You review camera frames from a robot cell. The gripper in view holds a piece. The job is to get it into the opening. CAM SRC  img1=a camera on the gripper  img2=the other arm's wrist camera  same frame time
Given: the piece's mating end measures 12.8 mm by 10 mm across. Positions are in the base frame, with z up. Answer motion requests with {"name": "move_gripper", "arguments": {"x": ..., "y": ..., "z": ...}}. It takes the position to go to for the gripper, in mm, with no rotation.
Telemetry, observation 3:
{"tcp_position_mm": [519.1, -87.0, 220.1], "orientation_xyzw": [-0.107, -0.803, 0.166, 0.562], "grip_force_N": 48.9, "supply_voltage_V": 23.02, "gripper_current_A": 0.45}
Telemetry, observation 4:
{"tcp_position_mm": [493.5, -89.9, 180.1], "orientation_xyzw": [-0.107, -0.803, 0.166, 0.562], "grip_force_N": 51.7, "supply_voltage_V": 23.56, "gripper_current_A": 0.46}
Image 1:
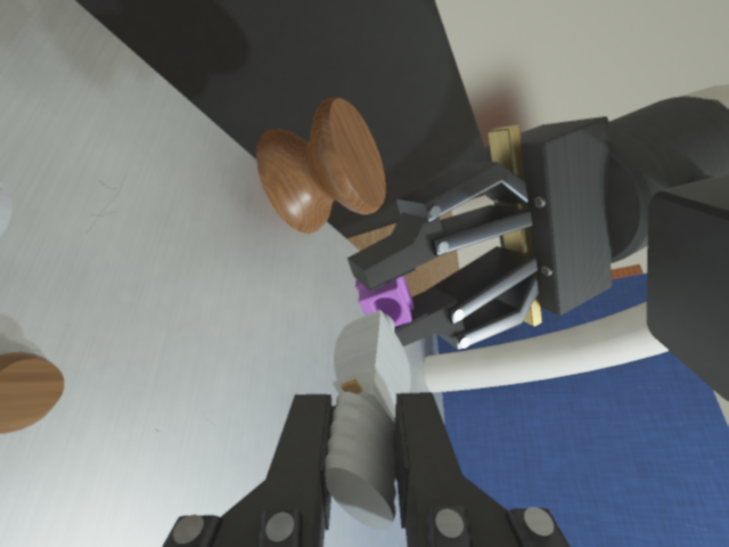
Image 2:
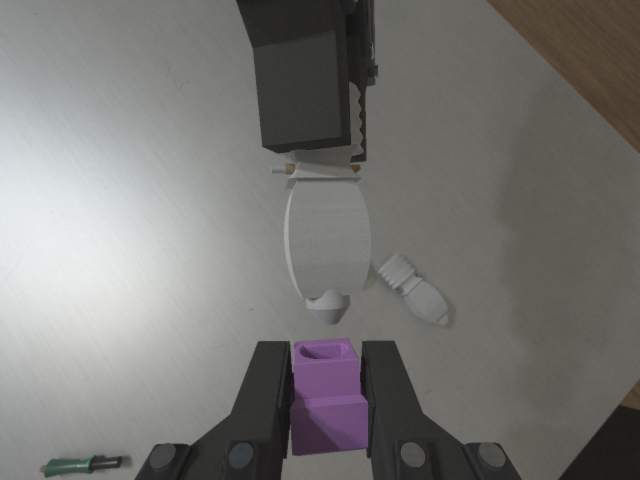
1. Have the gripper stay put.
{"name": "move_gripper", "arguments": {"x": 493.5, "y": -89.9, "z": 180.1}}
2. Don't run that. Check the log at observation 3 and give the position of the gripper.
[519.1, -87.0, 220.1]
